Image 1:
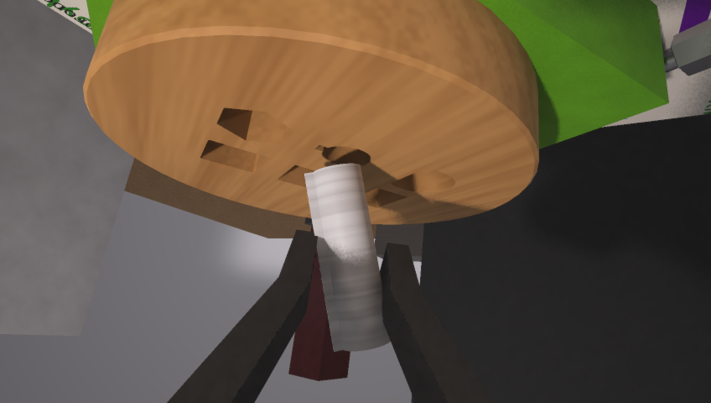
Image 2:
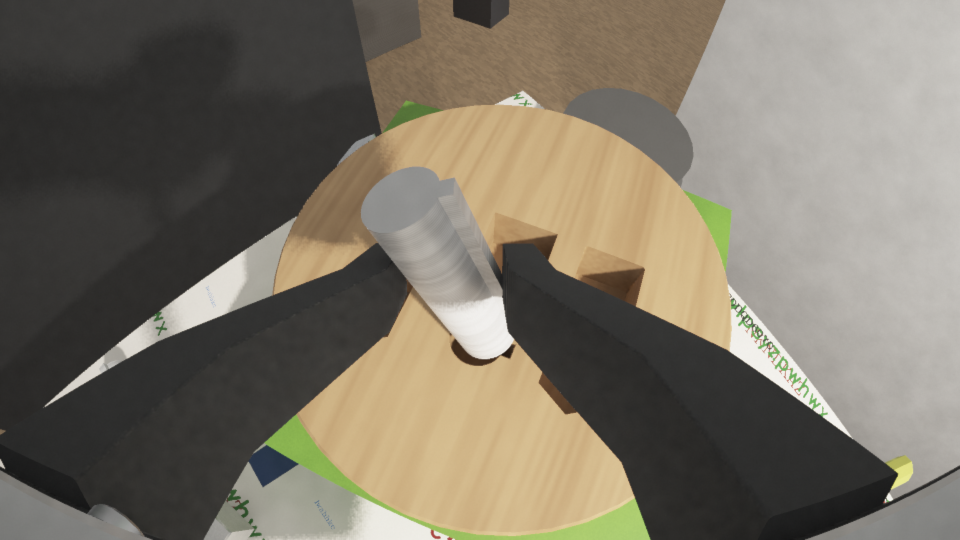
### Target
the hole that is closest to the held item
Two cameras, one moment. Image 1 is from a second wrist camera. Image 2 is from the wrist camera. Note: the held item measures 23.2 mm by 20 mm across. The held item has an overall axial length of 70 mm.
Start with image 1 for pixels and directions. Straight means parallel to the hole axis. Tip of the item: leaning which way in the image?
Left

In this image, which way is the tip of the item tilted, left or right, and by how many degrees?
Left, 18 degrees

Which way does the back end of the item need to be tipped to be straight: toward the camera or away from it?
The back end needs to be tipped toward the camera.

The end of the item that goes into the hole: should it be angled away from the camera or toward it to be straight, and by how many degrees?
Away from the camera, 9°

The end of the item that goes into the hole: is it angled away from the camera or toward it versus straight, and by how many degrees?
Toward the camera, 9°

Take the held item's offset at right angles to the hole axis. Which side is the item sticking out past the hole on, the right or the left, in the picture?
left

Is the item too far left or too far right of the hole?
left

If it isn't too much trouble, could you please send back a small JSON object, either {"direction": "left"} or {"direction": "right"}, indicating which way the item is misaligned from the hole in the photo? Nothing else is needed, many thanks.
{"direction": "left"}
